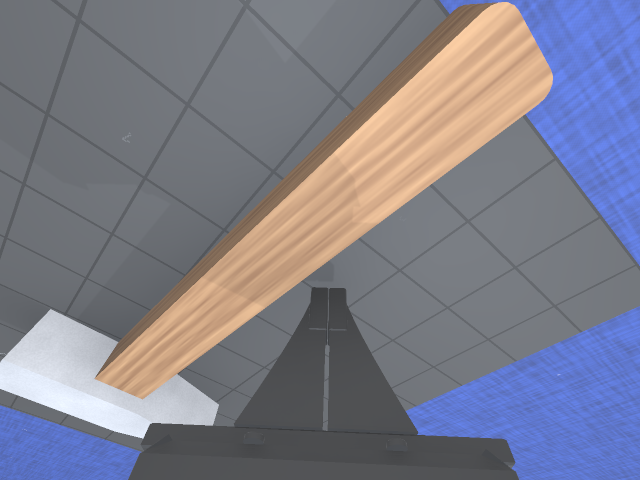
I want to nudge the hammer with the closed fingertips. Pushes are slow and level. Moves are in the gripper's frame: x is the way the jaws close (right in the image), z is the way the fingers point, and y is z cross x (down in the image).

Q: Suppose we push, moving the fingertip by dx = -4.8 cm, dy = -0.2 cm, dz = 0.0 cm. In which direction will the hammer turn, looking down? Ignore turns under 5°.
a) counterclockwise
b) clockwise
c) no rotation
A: a
